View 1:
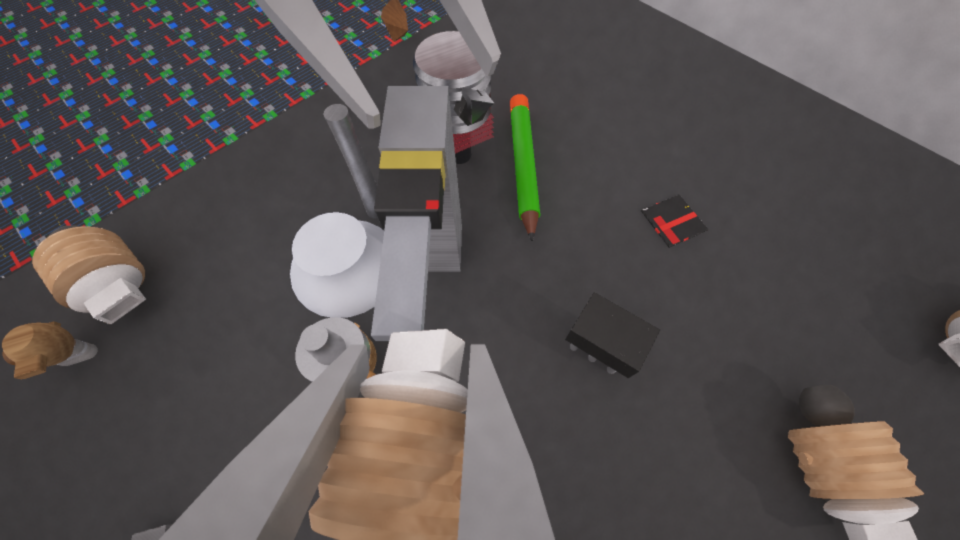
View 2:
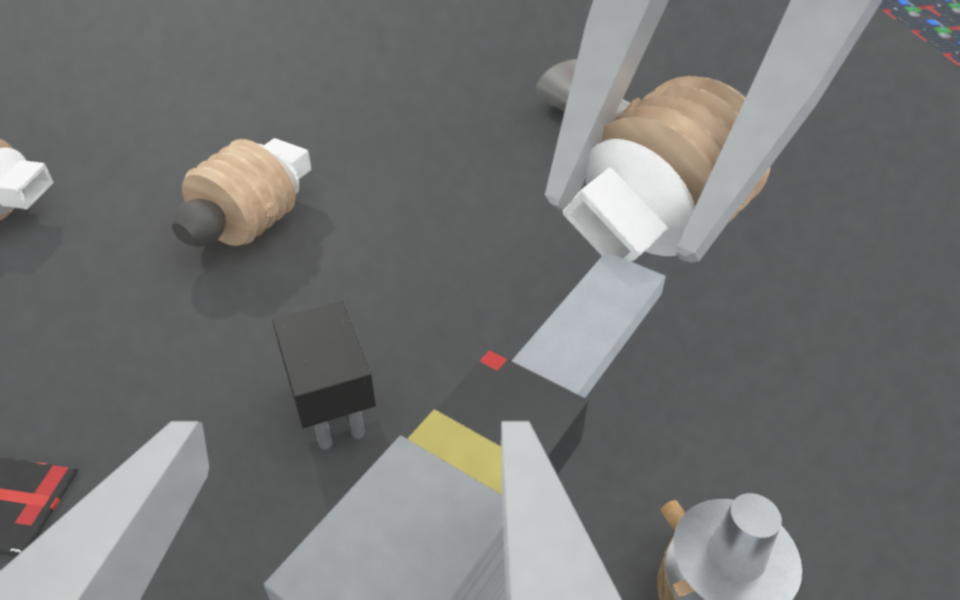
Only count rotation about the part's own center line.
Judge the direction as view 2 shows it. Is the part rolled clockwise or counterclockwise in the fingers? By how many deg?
28 degrees clockwise

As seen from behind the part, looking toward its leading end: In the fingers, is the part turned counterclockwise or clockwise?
Counterclockwise

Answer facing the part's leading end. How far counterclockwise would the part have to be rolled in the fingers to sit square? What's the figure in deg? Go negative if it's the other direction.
+28
